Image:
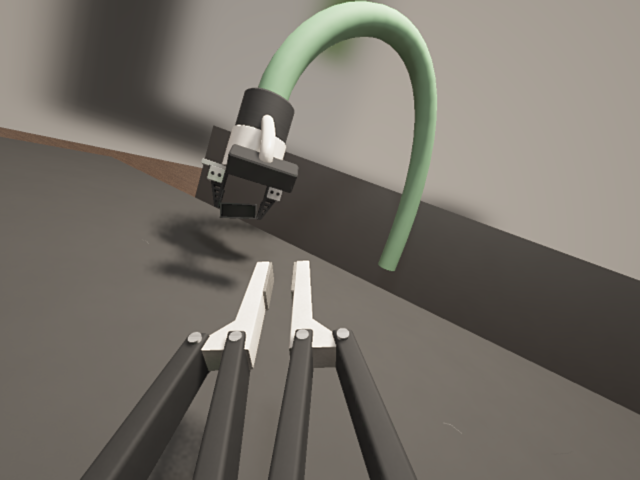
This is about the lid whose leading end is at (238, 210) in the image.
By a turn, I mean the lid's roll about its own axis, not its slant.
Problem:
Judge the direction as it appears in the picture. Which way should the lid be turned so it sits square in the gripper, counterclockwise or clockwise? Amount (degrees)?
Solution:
15° clockwise
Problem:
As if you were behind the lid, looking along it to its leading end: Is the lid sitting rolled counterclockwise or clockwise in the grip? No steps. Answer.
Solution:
clockwise
